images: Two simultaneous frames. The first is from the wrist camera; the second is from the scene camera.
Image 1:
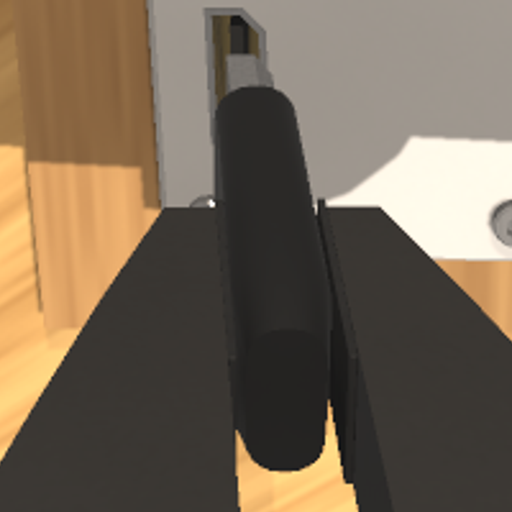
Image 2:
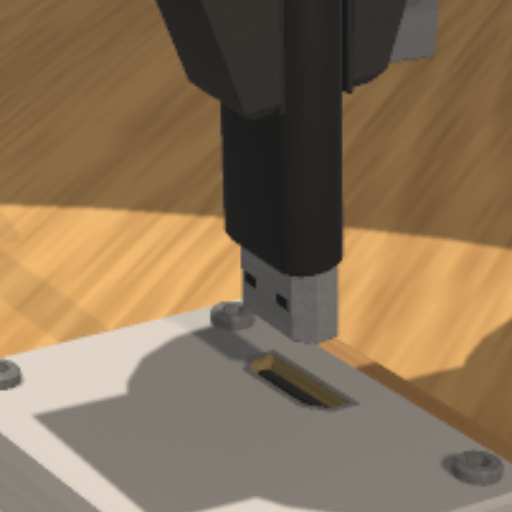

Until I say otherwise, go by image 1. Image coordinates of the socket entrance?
[237, 77]

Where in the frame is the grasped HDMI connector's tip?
[248, 118]

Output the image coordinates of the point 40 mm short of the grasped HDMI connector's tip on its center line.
[279, 353]

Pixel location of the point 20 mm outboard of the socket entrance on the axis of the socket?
[221, 172]

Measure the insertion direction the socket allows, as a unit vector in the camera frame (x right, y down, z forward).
[0.14, -0.37, 0.92]

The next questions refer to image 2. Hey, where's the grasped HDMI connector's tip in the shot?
[284, 318]

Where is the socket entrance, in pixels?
[293, 382]

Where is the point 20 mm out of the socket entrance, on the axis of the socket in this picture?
[307, 217]

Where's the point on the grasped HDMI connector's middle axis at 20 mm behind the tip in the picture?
[281, 154]

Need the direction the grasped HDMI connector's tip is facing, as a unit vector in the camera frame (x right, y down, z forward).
[0.10, 0.84, 0.53]

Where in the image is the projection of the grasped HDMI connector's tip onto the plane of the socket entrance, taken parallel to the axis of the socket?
[278, 383]

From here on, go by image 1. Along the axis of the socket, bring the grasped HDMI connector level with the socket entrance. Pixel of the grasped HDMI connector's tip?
[253, 82]

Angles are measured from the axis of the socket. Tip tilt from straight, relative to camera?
2° away from the camera.

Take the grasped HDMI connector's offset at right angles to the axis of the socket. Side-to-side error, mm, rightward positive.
1.7 mm

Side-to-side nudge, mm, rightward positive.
-1.7 mm

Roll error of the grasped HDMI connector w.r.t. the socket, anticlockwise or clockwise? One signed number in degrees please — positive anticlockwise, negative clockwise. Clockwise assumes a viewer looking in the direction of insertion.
-3

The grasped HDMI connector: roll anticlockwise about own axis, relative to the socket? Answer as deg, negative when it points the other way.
-3

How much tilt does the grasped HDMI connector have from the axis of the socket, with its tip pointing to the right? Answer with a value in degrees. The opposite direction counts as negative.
-7
